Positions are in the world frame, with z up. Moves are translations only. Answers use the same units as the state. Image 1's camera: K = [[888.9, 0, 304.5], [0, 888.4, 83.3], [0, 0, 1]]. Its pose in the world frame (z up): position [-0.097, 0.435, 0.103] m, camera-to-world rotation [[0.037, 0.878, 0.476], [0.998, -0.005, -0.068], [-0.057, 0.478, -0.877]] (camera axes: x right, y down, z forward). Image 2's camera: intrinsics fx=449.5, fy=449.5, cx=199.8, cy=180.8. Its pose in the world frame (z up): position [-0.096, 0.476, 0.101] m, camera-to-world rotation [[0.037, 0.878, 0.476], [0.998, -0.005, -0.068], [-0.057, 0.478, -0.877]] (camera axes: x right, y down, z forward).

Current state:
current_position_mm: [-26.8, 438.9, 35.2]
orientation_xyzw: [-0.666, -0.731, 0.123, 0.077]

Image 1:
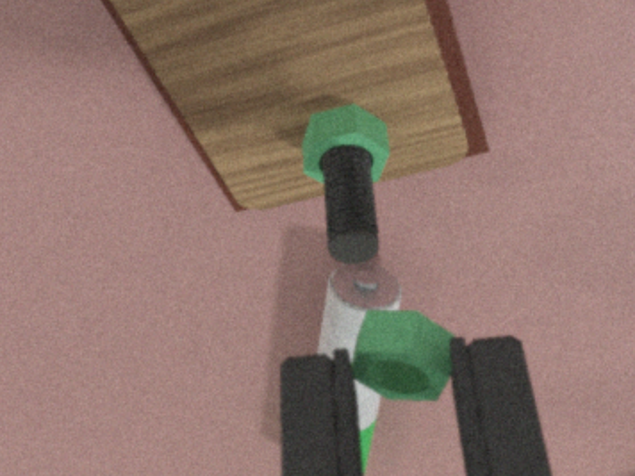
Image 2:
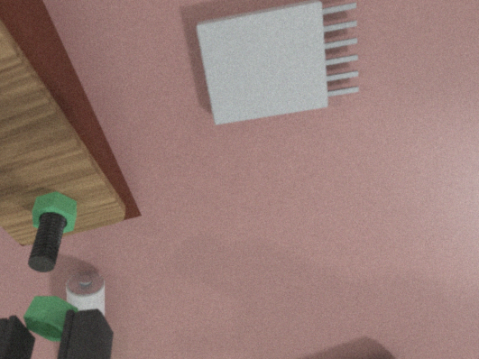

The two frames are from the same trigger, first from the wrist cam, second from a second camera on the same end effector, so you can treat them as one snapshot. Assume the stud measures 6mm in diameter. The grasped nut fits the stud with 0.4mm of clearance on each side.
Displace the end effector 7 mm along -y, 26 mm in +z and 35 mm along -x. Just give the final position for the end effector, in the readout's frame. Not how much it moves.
[-61.8, 431.9, 61.2]
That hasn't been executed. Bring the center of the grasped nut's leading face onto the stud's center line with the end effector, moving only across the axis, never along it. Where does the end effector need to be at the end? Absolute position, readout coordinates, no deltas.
[-29.4, 434.1, 36.3]
